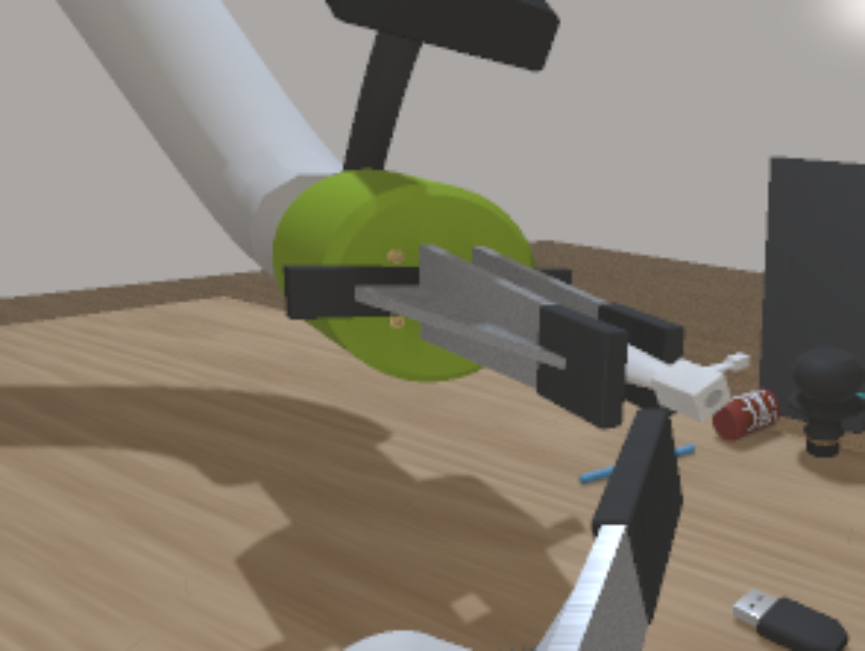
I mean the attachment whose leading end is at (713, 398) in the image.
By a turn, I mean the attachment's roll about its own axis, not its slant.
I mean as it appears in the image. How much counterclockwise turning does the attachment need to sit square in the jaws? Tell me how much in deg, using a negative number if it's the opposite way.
-24.8

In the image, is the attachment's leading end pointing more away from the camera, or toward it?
Toward

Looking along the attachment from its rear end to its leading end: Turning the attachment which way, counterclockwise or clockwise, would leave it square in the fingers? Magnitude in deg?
Counterclockwise, 24.8 degrees
